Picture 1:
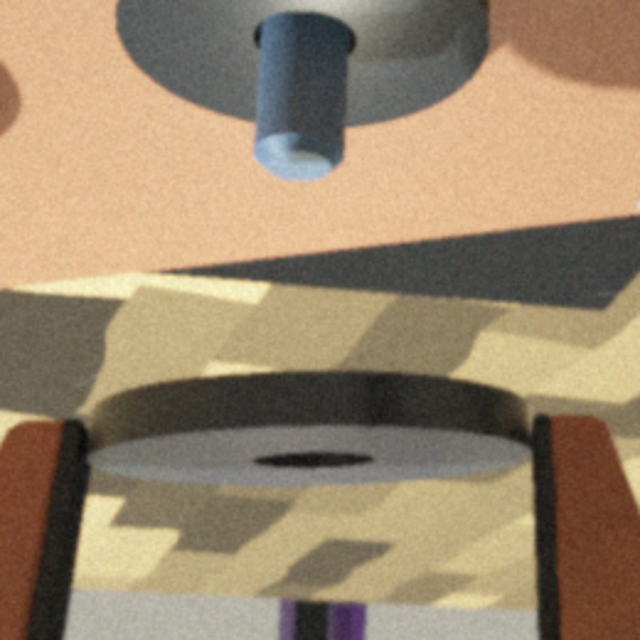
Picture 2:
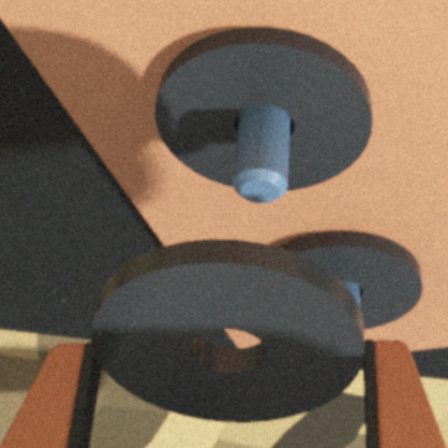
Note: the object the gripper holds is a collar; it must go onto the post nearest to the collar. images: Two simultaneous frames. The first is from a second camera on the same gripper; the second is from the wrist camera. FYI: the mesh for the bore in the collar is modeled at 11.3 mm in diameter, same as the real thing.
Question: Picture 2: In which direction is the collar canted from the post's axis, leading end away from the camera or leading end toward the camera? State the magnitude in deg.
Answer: away, 8°

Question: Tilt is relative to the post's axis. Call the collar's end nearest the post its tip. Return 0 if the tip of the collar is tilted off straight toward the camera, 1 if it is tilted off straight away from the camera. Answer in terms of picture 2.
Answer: 1

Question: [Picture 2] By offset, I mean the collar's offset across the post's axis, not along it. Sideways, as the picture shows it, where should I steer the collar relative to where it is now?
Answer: Further right

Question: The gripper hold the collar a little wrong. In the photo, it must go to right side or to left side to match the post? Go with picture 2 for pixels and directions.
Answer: Right side
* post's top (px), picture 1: [298, 166]
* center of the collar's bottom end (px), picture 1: [314, 411]
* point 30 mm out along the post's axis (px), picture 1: [282, 454]
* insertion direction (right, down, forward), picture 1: [-0.02, -0.87, 0.49]
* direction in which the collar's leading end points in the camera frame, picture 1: [-0.03, -0.93, 0.37]
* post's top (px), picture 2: [259, 192]
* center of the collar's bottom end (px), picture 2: [232, 327]
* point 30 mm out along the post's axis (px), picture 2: [248, 350]
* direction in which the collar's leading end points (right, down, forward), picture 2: [0.00, -0.67, 0.74]
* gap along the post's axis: 26.0 mm
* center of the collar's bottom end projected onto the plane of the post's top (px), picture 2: [243, 192]
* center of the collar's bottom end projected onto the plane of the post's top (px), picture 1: [325, 165]
